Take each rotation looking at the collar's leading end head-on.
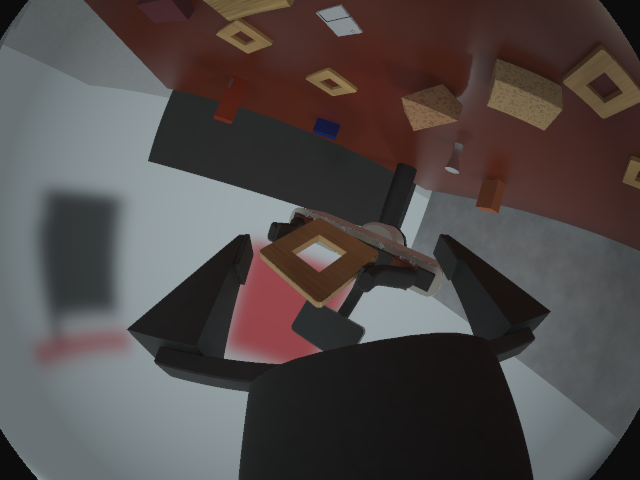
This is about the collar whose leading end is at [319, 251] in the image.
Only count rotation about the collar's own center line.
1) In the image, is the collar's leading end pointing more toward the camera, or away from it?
toward

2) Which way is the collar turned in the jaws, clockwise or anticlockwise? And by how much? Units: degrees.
clockwise, 9°
